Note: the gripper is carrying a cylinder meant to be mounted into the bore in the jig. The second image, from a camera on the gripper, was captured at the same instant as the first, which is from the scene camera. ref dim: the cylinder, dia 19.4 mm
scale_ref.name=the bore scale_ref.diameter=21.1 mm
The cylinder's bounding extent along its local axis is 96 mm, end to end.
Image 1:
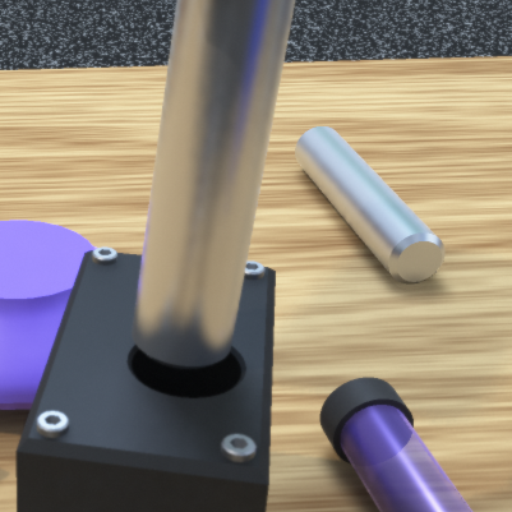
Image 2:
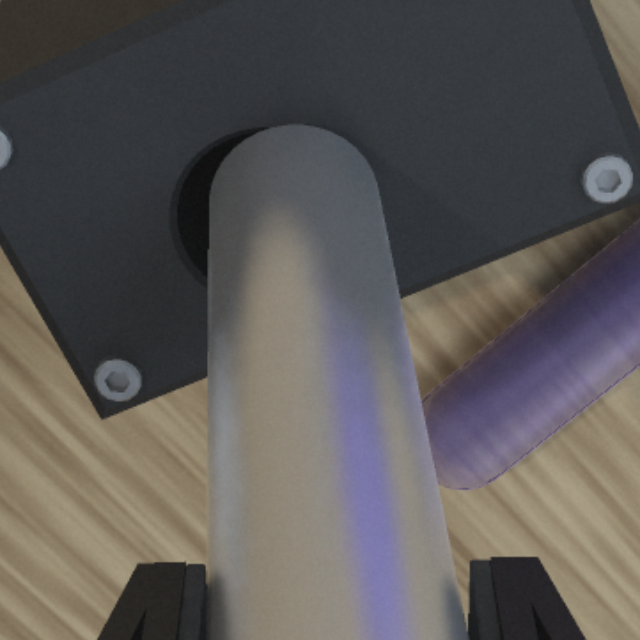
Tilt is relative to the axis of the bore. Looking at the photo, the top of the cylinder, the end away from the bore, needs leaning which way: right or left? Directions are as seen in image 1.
left
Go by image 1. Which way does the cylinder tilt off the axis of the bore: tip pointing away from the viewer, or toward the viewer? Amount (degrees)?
1.2 degrees toward
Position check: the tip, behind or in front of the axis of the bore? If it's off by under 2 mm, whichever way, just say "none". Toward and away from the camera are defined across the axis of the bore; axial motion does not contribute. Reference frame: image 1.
behind
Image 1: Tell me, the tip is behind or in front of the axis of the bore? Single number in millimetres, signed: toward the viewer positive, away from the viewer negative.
-4.3
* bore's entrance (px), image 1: (186, 363)
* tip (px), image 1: (179, 347)
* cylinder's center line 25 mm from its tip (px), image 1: (197, 234)
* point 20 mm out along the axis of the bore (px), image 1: (192, 273)
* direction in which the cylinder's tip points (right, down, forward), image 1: [-0.07, 0.89, 0.46]
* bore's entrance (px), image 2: (267, 220)
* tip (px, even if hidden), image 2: (293, 196)
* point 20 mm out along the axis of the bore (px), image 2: (261, 292)
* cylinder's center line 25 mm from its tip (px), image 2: (303, 298)
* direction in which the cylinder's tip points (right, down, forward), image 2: [-0.05, -0.50, 0.87]
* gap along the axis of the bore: 0.8 mm
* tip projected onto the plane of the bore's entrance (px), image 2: (293, 194)
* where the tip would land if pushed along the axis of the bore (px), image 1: (179, 350)
